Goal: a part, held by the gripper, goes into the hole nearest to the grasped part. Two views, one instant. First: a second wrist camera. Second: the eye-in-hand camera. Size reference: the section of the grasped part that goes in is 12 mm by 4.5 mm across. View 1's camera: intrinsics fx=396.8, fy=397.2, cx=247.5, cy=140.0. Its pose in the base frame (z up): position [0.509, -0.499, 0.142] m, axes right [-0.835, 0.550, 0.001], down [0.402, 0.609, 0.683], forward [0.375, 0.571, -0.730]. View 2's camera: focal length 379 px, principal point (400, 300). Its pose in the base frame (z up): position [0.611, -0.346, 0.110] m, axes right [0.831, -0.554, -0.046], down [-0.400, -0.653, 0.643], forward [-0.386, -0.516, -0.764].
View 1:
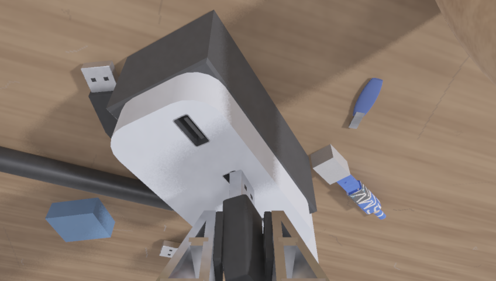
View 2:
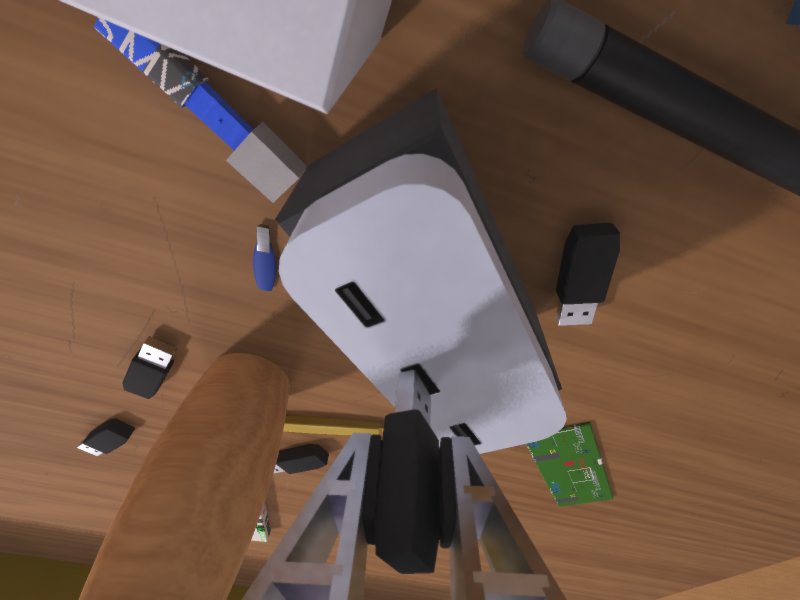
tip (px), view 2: (415, 384)
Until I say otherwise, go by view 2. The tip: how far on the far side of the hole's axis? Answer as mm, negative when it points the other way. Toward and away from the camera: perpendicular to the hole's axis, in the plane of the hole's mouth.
1
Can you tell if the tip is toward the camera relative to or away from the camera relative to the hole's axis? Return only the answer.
away
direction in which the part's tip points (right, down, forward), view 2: [0.07, -0.65, 0.75]
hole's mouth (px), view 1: (237, 183)
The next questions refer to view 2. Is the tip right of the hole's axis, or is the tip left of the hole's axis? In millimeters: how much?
2 mm left
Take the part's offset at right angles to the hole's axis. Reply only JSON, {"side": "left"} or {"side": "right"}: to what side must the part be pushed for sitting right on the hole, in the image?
{"side": "right"}
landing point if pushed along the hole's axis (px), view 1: (242, 181)
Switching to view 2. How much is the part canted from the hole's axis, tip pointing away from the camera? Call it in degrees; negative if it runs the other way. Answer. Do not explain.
-0.8
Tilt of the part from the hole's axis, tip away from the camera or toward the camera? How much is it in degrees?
0.8° toward
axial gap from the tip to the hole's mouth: 0 mm
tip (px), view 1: (242, 181)
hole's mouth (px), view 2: (421, 380)
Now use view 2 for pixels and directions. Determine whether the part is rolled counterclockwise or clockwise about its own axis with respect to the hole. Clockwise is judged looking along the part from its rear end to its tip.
clockwise
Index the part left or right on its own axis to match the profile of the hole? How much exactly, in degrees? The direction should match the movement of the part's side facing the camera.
6.8° left
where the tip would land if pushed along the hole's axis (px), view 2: (415, 384)
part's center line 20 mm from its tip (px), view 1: (243, 229)
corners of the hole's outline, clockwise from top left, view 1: (222, 175), (234, 170), (252, 191), (240, 195)
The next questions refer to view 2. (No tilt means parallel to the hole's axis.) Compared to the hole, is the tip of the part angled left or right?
Right.
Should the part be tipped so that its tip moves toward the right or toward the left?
Its tip should move toward the left.
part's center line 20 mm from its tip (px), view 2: (411, 460)
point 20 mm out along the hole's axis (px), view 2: (421, 456)
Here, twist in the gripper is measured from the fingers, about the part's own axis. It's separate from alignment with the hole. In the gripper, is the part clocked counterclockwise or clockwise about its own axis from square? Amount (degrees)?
22.3° counterclockwise
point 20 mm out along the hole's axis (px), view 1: (236, 232)
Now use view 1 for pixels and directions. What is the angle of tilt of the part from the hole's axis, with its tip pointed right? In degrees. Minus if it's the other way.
-1.6
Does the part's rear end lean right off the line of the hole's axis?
yes
